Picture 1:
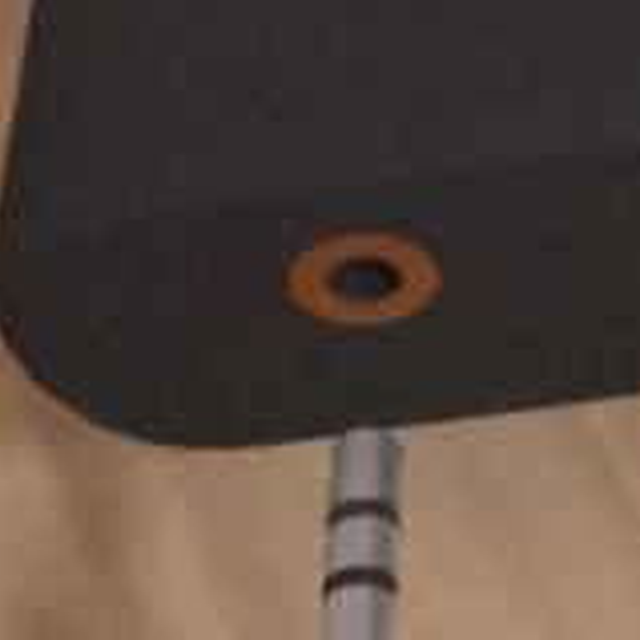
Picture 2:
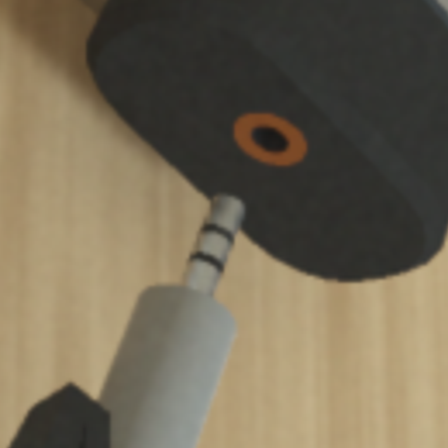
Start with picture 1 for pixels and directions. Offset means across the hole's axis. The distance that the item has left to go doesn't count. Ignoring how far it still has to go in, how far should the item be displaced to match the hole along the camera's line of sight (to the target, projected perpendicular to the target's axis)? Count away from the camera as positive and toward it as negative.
-2.2 mm
